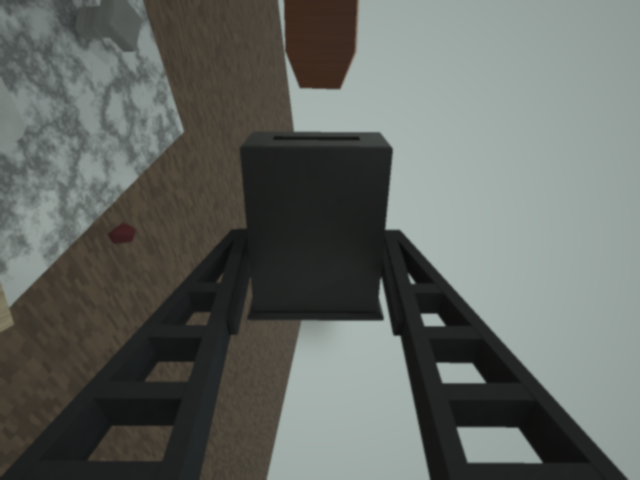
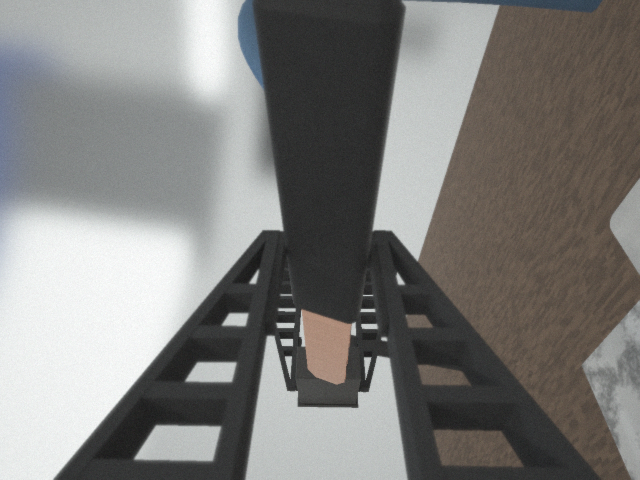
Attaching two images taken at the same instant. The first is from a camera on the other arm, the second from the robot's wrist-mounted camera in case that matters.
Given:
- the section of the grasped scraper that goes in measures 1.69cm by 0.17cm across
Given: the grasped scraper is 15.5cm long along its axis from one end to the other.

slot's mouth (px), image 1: [316, 138]
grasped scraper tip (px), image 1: [319, 88]
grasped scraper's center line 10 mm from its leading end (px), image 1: [320, 41]
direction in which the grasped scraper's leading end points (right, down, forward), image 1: [0.00, 0.89, 0.45]
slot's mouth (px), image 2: [328, 362]
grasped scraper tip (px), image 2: [326, 379]
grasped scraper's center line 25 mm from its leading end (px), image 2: [326, 358]
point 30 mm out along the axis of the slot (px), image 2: [328, 336]
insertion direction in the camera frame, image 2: [0.02, 0.63, 0.78]
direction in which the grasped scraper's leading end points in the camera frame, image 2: [0.02, 0.63, 0.78]
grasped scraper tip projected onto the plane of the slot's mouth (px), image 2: [326, 386]
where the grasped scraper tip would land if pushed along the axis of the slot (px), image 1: [319, 128]

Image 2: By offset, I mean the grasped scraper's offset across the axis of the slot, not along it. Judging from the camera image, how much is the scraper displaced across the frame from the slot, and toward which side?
1 mm toward the left

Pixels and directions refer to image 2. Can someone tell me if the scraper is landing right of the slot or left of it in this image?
It's landing left of it.

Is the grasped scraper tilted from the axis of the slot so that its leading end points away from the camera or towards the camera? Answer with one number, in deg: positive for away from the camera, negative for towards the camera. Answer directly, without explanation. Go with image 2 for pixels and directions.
0

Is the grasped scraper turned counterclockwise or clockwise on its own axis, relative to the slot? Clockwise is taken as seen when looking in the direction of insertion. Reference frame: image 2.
clockwise

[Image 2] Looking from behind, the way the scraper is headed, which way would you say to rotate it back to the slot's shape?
Counterclockwise.

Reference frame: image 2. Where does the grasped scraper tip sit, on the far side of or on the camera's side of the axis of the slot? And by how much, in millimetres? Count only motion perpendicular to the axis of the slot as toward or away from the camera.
12 mm to the camera's side

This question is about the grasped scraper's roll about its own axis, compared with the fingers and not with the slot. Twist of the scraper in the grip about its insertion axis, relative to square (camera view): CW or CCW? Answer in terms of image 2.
CW

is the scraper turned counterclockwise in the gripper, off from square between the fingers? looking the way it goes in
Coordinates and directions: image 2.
no
